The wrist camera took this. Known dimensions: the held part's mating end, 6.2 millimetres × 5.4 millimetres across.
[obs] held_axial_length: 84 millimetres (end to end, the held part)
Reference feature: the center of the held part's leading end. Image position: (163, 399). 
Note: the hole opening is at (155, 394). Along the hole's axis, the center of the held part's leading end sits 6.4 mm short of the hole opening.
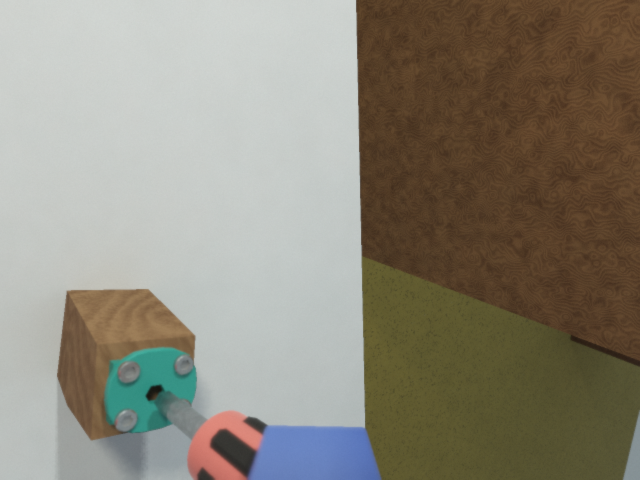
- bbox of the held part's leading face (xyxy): [153, 390, 172, 409]
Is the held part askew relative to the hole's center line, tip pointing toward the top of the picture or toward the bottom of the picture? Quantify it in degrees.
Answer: up, 3°
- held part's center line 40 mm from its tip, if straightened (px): (225, 448)
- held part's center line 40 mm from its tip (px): (230, 455)
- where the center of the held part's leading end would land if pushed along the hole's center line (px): (155, 394)
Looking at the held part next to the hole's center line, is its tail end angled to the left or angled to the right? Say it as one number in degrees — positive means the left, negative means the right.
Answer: -2
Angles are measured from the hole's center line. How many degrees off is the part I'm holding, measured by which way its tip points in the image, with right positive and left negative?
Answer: -2°
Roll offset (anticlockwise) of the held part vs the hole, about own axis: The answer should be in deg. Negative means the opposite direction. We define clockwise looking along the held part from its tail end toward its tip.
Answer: 2
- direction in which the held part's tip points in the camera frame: [-0.67, -0.06, 0.74]
